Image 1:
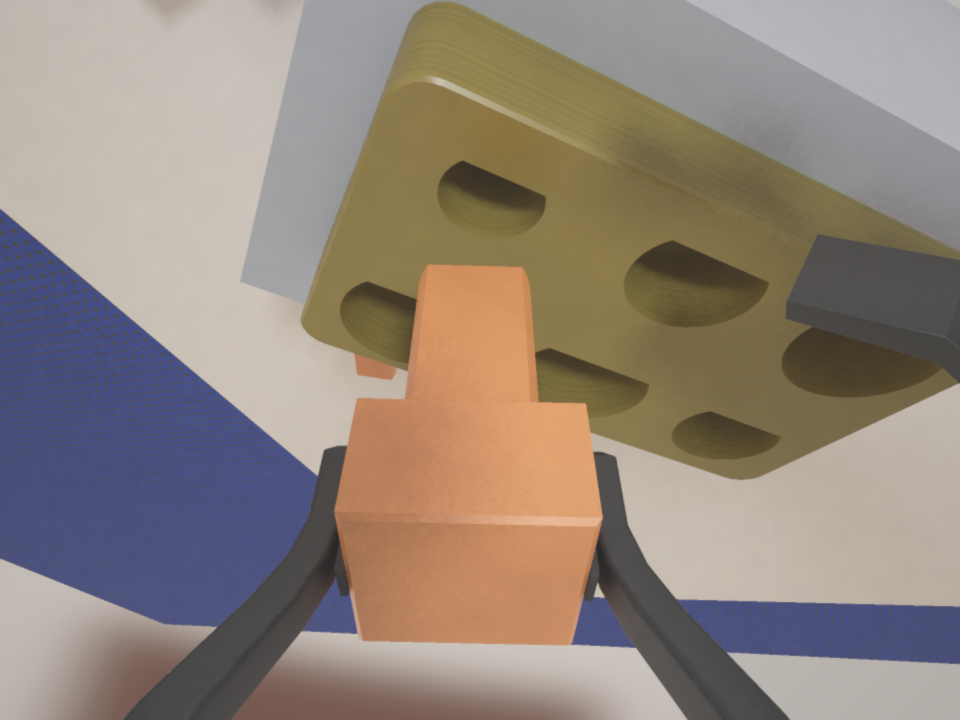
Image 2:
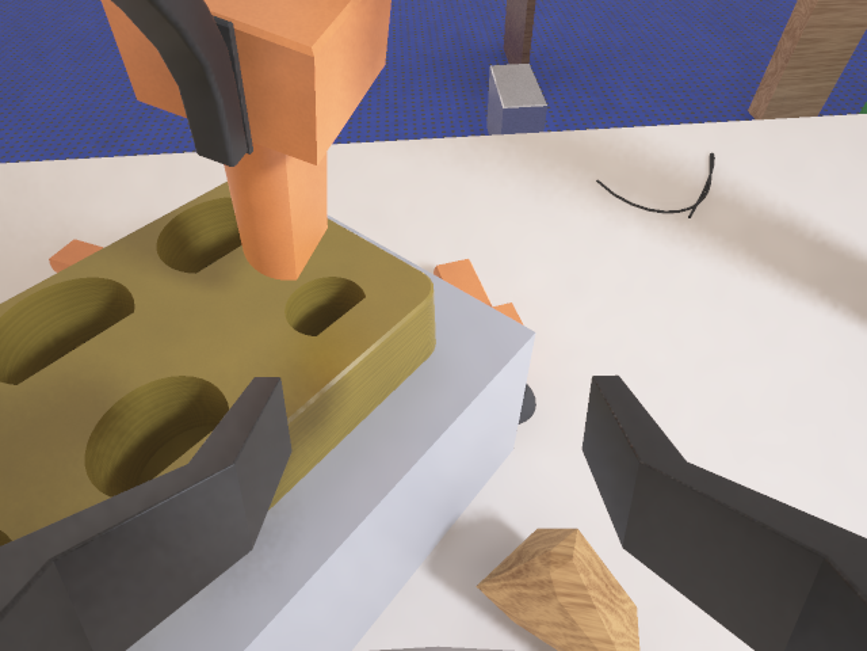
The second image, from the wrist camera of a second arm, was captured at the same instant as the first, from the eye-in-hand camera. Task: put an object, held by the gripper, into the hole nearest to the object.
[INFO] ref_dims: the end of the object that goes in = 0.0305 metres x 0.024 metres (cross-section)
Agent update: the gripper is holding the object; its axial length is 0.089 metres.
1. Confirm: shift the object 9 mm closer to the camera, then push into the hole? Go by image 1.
Not yet. Swing the object's tail end 5° left and 15° farther from the camera, pivoting on its tip. Twist it 23° clockwise, as seen from its tail end. Then make that move, and slide it straight in.
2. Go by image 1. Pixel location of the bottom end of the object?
(474, 292)
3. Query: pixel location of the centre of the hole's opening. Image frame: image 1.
(491, 199)
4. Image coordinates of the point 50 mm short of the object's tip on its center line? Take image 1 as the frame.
(470, 428)
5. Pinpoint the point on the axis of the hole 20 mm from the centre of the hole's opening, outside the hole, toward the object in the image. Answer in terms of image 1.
(482, 251)
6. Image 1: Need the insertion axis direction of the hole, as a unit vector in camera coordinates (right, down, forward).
[0.12, -0.82, 0.56]
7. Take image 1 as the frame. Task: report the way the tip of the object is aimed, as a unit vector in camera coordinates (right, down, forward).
[0.01, -0.67, 0.75]
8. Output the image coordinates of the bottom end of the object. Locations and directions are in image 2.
(289, 244)
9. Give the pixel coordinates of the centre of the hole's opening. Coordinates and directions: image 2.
(325, 305)
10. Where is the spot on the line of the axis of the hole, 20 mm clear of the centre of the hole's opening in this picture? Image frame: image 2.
(315, 266)
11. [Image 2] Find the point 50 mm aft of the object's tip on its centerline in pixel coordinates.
(276, 123)
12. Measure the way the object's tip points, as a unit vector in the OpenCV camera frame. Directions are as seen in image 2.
[-0.17, 0.50, 0.85]
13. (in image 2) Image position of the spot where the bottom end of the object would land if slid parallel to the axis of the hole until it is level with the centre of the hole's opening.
(306, 298)
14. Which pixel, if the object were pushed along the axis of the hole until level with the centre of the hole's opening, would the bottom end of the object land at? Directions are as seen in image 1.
(485, 222)
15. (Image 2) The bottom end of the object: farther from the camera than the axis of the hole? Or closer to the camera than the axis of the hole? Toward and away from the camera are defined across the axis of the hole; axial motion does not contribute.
farther
